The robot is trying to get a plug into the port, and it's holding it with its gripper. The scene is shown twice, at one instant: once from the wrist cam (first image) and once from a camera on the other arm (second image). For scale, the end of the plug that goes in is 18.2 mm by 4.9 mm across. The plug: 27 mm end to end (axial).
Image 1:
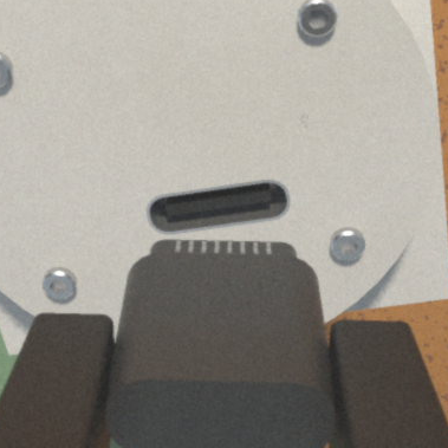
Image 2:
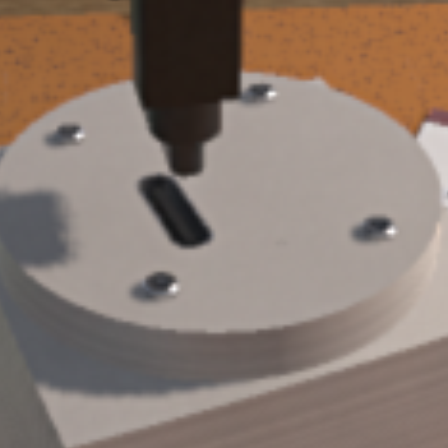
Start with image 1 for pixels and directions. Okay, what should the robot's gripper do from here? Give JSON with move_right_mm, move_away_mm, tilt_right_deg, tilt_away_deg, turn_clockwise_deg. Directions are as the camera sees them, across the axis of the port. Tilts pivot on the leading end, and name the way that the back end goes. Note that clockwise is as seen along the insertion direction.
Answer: {"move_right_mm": -0.8, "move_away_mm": 0.6, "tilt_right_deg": 0, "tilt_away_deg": 0, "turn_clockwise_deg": -11}
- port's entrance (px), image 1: (218, 207)
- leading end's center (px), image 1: (223, 255)
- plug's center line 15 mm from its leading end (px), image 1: (221, 336)
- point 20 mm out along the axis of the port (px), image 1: (215, 298)
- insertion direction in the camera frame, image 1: [0.02, -0.42, 0.91]
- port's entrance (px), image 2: (173, 209)
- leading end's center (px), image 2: (177, 142)
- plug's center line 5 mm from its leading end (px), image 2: (176, 112)
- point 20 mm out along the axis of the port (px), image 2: (171, 93)
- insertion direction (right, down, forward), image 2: [-0.02, 0.88, 0.47]
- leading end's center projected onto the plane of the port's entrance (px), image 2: (178, 212)
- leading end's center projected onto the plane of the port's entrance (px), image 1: (224, 203)
